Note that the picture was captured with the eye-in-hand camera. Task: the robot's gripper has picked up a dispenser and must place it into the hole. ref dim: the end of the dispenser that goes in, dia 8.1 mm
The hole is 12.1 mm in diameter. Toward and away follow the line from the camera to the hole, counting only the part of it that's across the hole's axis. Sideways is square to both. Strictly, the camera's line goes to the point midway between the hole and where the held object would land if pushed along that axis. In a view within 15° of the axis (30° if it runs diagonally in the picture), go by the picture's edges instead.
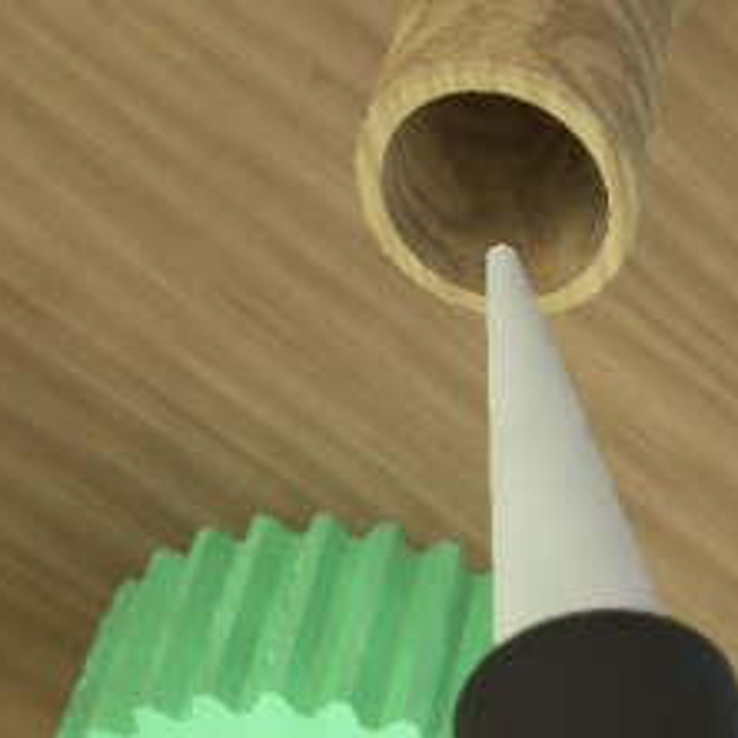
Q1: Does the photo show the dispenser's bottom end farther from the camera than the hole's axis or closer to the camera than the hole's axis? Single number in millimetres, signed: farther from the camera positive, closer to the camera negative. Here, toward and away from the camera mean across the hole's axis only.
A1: -1.1
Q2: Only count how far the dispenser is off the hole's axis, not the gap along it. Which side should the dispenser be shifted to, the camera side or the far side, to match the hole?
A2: The far side, 1.1 mm.
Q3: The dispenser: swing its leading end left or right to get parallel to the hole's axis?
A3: Right
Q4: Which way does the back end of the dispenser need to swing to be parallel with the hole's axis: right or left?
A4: Left
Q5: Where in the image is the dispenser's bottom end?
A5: (502, 259)
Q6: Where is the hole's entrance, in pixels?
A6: (495, 199)
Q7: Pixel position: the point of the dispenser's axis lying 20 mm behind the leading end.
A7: (553, 499)
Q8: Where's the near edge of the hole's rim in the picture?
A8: (521, 98)
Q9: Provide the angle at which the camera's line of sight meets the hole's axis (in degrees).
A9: 32
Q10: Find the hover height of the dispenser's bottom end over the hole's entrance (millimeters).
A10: 6.8
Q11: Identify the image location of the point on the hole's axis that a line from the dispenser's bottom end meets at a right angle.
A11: (477, 270)
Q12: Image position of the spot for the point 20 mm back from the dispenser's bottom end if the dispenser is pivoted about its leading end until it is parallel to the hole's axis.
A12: (441, 505)
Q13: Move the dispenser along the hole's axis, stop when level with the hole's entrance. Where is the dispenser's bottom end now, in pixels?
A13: (519, 188)
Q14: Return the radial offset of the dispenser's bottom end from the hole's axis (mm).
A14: 1.5
